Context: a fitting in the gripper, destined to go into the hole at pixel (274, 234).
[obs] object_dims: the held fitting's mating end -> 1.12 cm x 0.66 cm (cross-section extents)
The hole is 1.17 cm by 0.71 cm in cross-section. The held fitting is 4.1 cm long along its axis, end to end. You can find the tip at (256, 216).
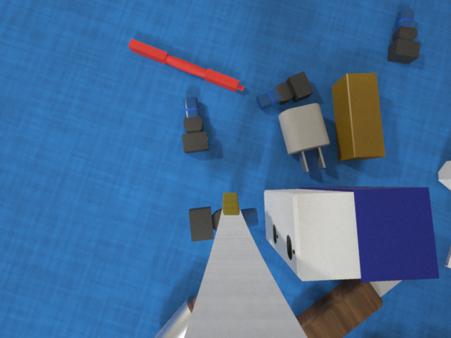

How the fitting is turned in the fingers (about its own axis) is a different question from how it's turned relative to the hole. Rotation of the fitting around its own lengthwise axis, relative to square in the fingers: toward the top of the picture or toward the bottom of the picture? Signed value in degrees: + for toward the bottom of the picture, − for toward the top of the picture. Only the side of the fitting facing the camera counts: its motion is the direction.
-17

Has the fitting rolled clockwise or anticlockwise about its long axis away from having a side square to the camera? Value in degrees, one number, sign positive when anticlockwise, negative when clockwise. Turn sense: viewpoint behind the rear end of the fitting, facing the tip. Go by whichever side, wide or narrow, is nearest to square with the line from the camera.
-13

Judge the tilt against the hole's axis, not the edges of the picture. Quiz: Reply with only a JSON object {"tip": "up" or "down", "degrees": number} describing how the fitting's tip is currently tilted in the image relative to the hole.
{"tip": "up", "degrees": 5}

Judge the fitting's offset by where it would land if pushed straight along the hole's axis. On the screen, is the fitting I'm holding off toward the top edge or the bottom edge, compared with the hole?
top

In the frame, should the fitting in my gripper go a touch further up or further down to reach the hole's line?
down
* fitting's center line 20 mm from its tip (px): (225, 220)
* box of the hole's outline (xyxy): [272, 224, 276, 243]
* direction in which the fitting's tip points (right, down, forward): [0.99, -0.10, 0.09]
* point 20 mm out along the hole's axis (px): (242, 235)
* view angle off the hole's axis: 75°
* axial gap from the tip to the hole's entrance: 11 mm
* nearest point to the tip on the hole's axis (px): (257, 234)
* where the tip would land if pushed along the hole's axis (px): (273, 215)
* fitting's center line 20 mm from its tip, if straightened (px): (224, 217)
